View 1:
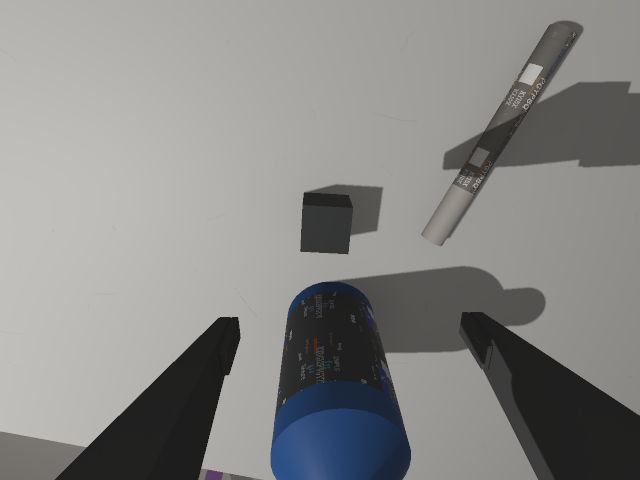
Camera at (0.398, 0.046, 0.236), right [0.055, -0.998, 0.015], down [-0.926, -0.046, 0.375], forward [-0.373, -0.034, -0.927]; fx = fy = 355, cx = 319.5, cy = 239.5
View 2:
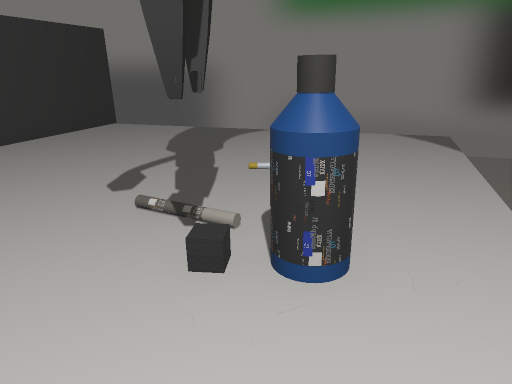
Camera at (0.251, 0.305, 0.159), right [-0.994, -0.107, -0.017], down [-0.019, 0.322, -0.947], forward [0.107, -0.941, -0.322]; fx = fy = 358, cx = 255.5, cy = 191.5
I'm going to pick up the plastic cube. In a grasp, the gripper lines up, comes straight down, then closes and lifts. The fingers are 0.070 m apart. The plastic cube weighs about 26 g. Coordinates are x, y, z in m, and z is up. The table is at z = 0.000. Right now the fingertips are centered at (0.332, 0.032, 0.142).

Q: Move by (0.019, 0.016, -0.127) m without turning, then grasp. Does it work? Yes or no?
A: No

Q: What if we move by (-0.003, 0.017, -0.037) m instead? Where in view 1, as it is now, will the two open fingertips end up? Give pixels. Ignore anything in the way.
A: (215, 276) and (383, 272)
